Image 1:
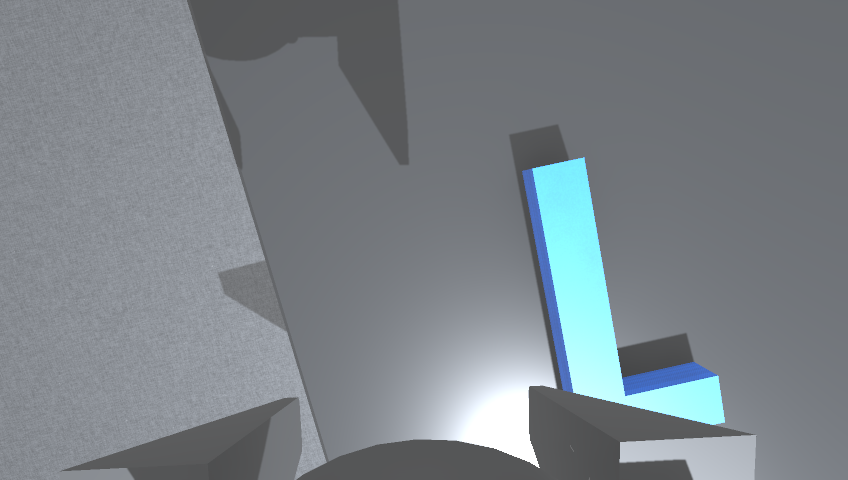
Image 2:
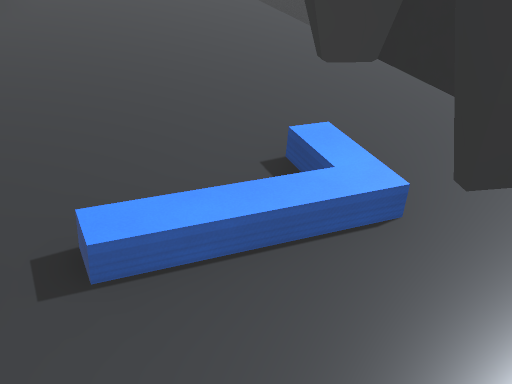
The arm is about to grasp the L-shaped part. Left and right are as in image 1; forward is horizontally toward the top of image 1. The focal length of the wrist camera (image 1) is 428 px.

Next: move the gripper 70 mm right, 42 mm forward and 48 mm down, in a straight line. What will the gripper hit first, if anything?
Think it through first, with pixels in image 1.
Path of the gripper's tip: (415, 417) to (597, 245)
Height above the table: 81 mm to 33 mm
Nothing is in the way.
Answer: Nothing

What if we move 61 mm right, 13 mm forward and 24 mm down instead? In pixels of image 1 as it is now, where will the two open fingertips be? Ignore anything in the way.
(507, 345) and (692, 336)

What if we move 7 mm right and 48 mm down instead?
(351, 356) and (512, 349)
